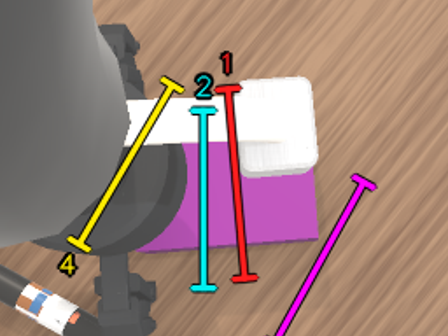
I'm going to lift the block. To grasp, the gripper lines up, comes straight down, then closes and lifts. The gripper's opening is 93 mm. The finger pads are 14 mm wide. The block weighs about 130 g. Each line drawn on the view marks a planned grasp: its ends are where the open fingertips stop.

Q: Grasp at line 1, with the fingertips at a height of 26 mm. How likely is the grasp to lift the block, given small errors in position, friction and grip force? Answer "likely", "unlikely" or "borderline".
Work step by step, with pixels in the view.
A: Open fingertips: (228, 89) and (244, 278)
Way in: clear.
The fingers overlap it by 5 mm from their tips.
Width at the pads: 53 mm
Once gripped, the pads press on it head-on.
Weight: about 130 g
Center of mass: (227, 192), 6 mm horizontally from the middle of where it's gripped
The pads can hold that.
Answer: likely
